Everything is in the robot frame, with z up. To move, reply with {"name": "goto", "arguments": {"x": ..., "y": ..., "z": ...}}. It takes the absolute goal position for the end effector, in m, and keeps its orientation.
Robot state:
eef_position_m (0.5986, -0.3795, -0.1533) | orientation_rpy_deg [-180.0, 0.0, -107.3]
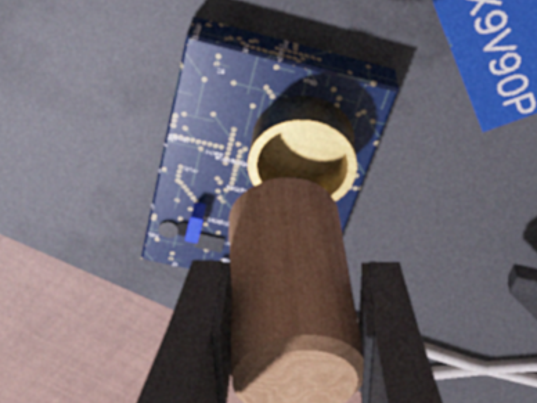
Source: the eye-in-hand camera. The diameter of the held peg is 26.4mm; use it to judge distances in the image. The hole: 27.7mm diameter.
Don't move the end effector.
{"name": "goto", "arguments": {"x": 0.5986, "y": -0.3795, "z": -0.1533}}

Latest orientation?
[-180.0, 0.0, -107.3]
